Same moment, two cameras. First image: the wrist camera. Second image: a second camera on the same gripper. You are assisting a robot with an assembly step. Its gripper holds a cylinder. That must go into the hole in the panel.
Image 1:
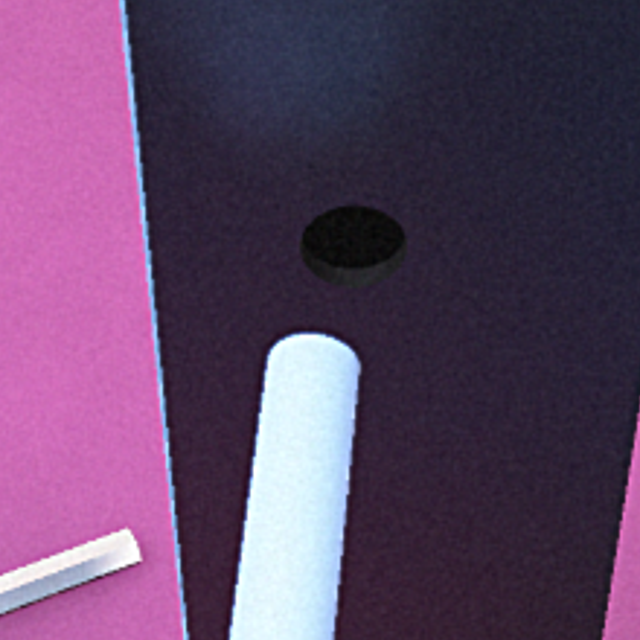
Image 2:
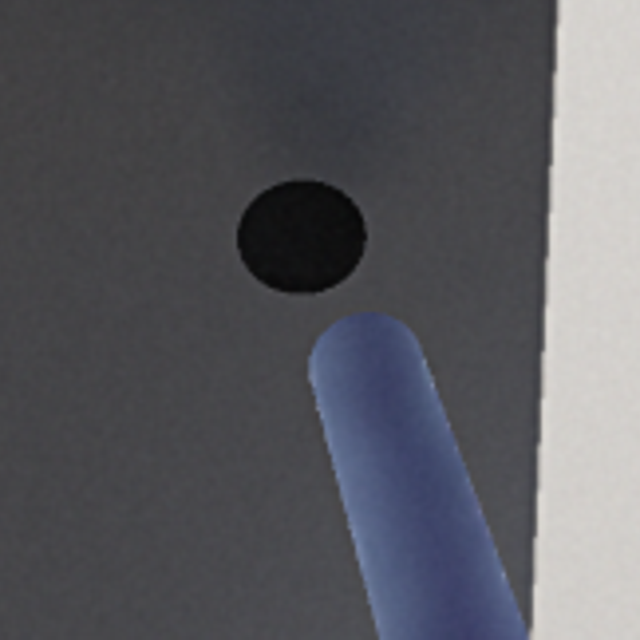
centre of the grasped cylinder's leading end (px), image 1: (313, 365)
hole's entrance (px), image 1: (353, 247)
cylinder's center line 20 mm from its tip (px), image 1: (289, 572)
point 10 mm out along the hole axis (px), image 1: (354, 328)
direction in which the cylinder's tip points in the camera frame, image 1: [0.09, -0.78, 0.62]
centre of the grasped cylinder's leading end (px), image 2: (365, 364)
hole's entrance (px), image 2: (301, 237)
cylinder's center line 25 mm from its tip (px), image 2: (445, 614)
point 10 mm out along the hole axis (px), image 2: (310, 319)
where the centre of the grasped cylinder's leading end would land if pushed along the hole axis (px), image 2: (348, 241)
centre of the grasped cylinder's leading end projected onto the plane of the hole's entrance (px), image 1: (314, 244)
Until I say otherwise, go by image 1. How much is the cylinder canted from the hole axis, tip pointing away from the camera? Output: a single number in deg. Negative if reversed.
-5
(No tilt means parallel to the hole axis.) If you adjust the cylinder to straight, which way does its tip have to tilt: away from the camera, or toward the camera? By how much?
Away from the camera, 5 degrees
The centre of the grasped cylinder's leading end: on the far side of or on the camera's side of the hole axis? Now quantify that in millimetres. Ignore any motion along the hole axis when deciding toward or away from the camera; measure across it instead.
camera's side, 0.3 mm
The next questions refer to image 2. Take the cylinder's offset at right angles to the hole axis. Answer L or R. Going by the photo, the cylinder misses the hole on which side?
R
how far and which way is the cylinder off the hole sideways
3.2 mm right
